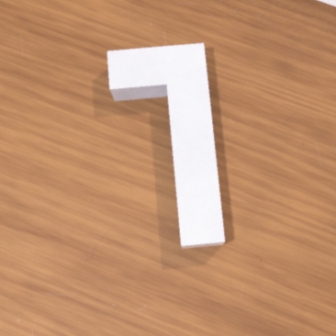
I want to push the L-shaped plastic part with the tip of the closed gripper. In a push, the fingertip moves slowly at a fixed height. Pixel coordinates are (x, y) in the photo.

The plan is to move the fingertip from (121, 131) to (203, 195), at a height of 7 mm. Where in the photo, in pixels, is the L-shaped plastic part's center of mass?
(180, 129)

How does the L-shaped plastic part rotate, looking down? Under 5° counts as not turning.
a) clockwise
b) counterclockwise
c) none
b
